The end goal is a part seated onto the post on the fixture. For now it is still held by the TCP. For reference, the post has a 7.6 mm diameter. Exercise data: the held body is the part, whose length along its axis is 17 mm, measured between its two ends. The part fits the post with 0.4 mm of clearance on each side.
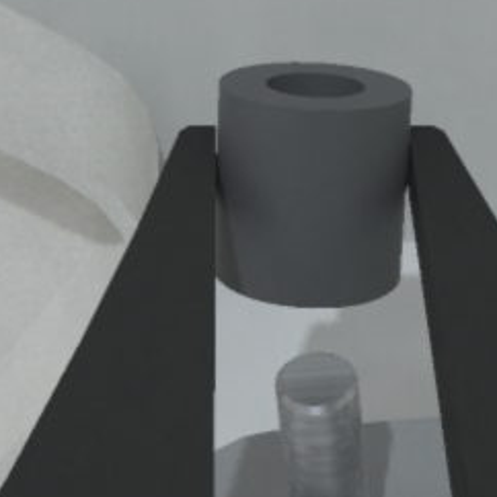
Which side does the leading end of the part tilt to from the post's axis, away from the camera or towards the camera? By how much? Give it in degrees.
22.4° towards

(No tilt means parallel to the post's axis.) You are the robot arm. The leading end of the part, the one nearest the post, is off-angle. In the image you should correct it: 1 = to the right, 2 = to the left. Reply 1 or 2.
1

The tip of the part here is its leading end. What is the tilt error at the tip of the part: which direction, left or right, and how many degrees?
Left, 8.4°

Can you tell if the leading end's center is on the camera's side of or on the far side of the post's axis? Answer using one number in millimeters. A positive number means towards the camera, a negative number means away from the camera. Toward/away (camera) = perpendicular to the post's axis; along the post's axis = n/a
0
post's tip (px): [316, 378]
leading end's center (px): [305, 274]
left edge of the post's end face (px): [279, 382]
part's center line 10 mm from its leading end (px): [311, 161]
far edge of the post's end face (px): [313, 352]
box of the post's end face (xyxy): [280, 352, 352, 406]
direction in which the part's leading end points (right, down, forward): [-0.04, 0.97, 0.24]
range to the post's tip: 15.0 cm
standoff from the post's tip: 13 mm
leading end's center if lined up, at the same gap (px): [305, 275]
